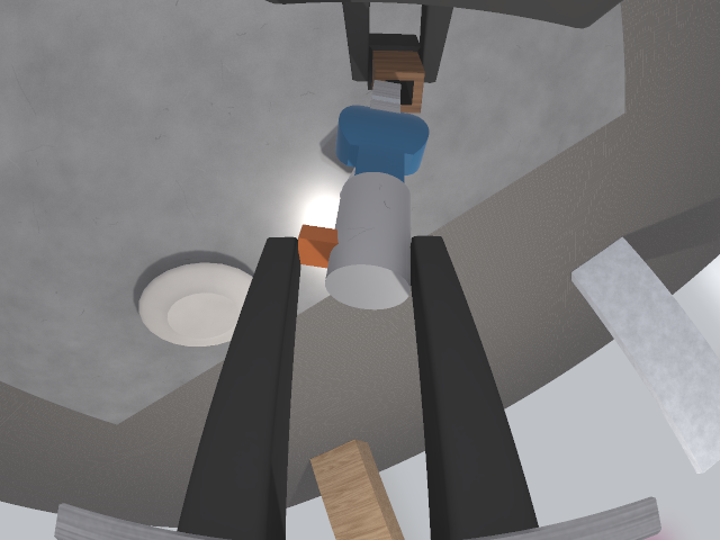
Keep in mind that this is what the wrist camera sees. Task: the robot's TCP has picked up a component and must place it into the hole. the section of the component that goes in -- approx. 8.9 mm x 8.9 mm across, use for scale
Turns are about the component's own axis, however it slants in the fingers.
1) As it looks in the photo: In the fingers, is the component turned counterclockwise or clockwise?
Clockwise

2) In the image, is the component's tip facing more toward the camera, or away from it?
Away
